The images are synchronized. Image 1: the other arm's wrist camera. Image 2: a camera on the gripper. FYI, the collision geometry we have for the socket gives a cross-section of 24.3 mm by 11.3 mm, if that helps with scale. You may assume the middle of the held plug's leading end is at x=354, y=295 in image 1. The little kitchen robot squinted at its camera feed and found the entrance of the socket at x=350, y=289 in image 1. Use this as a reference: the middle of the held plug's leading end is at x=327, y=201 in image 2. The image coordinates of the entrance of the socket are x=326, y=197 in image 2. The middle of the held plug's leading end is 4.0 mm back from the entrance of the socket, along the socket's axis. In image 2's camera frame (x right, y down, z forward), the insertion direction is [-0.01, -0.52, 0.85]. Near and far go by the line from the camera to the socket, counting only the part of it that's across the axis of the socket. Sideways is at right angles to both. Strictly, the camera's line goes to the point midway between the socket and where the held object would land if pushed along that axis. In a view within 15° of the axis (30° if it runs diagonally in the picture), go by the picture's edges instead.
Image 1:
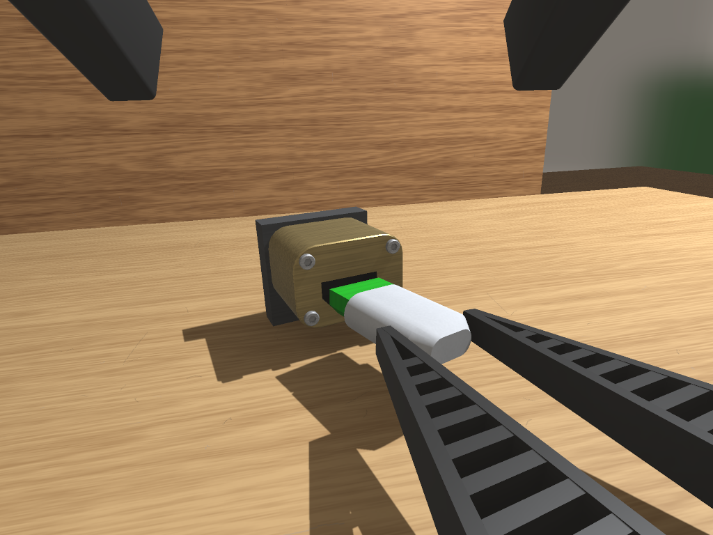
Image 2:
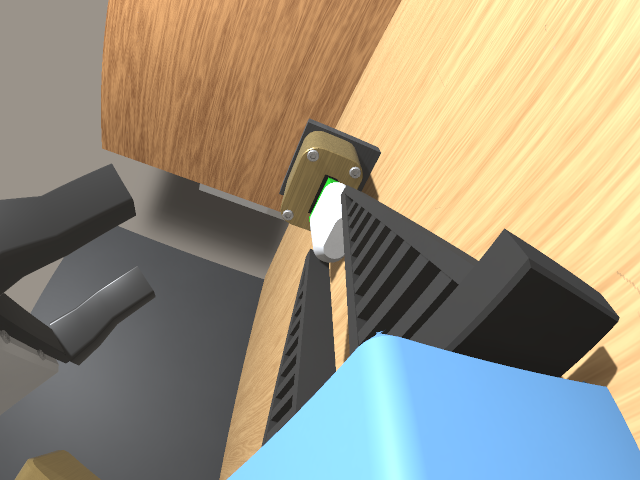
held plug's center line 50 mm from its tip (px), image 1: x=451, y=346
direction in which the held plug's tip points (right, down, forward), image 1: [-0.59, -0.26, 0.77]
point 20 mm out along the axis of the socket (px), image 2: x=326, y=215
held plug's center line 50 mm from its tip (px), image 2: x=340, y=238
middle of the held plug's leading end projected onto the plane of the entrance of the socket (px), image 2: x=327, y=198
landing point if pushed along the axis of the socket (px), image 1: x=350, y=292
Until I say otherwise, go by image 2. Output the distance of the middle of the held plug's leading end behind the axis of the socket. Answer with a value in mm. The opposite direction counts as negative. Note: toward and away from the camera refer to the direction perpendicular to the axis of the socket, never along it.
0
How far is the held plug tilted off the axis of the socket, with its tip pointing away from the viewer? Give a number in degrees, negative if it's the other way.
9
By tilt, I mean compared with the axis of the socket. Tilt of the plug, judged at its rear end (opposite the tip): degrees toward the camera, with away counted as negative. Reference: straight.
9°
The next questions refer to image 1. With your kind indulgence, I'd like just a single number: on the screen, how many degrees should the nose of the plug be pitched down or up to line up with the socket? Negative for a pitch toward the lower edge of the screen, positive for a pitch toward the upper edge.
+7°
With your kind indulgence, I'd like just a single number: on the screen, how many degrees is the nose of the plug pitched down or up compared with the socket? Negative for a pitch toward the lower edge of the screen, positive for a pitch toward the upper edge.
-7°
